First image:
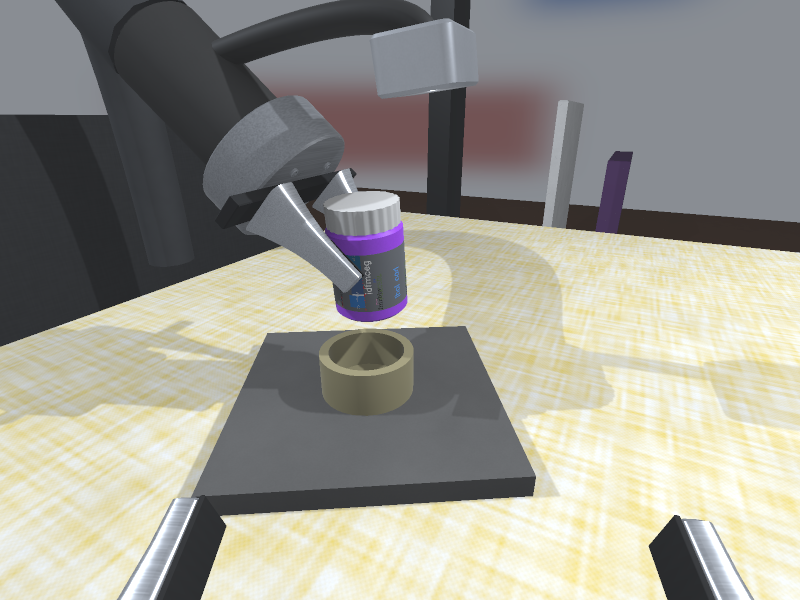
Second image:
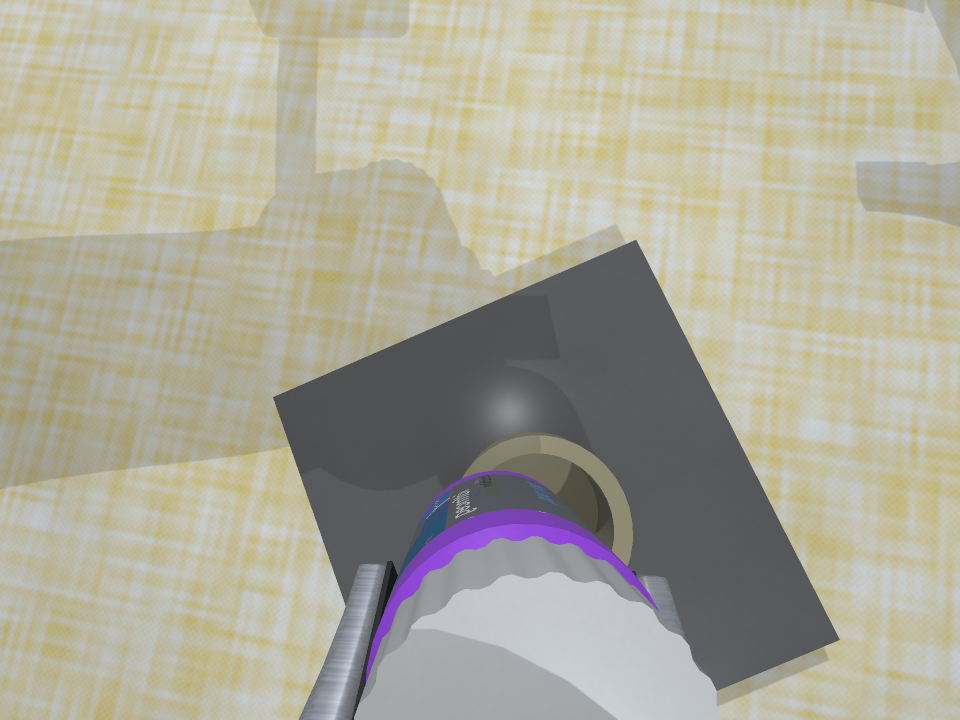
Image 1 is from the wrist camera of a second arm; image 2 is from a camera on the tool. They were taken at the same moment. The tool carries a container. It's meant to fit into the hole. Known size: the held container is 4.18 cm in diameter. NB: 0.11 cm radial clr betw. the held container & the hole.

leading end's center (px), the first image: x=372, y=305
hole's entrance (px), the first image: x=366, y=349
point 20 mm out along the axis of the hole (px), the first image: x=365, y=319
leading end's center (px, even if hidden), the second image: x=496, y=555
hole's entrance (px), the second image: x=539, y=528
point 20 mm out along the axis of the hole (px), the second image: x=544, y=549
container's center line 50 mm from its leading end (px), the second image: x=525, y=695
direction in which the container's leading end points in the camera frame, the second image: [-0.03, 0.10, 0.99]
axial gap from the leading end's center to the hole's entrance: 23 mm
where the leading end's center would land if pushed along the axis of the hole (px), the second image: x=499, y=529
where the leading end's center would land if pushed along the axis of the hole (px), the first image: x=373, y=340

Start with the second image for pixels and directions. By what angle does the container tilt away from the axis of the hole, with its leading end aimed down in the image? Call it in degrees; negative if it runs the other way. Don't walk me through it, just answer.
-1

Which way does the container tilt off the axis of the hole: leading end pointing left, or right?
left

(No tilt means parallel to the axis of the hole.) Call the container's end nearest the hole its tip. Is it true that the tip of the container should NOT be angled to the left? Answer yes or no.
yes

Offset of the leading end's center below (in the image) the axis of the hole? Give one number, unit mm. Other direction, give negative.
1

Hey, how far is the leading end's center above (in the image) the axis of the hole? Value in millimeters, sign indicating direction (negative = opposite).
-1

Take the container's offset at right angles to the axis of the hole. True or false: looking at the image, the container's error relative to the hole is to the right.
False

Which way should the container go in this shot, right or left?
It should go right.
